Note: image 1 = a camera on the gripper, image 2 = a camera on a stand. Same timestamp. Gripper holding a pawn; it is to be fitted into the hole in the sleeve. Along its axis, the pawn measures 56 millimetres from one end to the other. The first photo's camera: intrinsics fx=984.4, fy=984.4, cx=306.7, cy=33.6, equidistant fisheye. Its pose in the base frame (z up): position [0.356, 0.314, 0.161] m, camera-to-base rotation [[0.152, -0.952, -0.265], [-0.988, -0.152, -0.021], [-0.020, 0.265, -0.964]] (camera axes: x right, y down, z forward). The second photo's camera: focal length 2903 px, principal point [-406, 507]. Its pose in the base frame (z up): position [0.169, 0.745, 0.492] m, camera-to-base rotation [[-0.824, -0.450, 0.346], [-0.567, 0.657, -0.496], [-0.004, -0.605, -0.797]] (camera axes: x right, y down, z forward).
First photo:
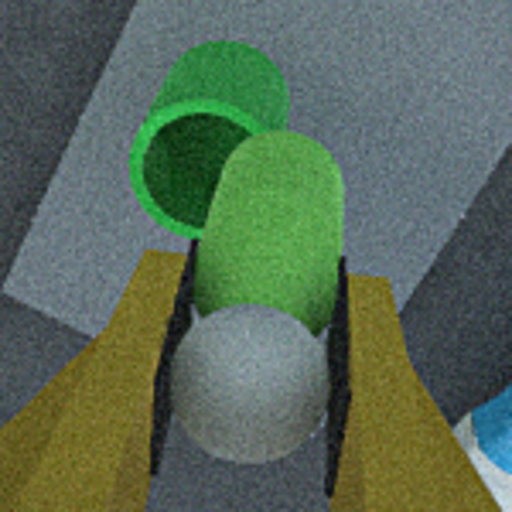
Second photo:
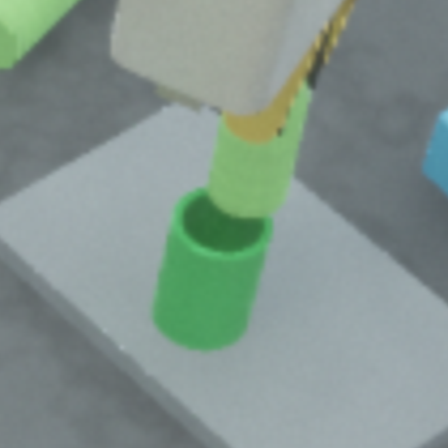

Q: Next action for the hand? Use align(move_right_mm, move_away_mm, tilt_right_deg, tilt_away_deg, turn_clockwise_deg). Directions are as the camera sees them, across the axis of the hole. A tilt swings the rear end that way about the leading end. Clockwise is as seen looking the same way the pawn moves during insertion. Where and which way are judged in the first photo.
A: align(-10.9, 0.4, 1, 1, 0)
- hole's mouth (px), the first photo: [204, 172]
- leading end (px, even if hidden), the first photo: [281, 186]
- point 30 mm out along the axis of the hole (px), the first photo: [173, 278]
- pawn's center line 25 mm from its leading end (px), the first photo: [268, 270]
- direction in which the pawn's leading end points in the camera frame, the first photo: [0.04, -0.24, 0.97]
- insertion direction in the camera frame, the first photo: [0.02, -0.27, 0.96]
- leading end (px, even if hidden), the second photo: [247, 190]
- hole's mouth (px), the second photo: [222, 222]
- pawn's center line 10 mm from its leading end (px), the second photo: [253, 158]
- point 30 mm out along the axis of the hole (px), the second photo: [247, 122]
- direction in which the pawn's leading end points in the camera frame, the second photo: [0.04, 0.60, 0.80]
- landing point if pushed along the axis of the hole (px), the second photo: [246, 191]
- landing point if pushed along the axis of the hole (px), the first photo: [281, 185]
